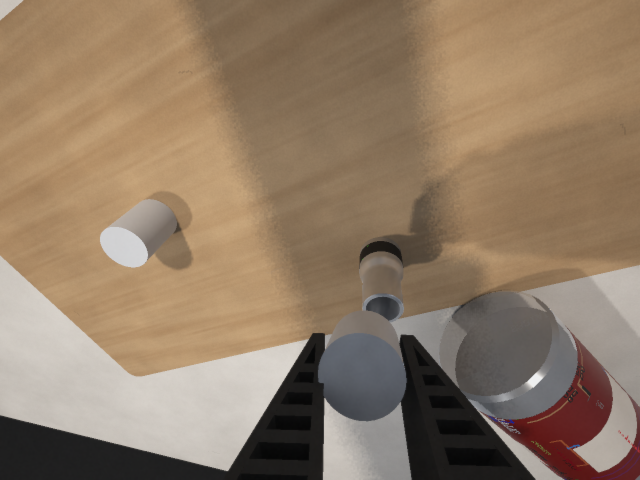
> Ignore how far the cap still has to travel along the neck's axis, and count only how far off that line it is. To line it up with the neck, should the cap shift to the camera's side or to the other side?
the other side
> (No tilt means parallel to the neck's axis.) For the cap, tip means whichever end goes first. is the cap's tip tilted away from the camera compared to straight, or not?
yes
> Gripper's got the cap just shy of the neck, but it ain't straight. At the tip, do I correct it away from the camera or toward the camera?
Toward
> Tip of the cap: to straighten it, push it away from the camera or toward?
Toward
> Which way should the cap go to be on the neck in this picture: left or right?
right
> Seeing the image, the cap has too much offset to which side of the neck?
The left
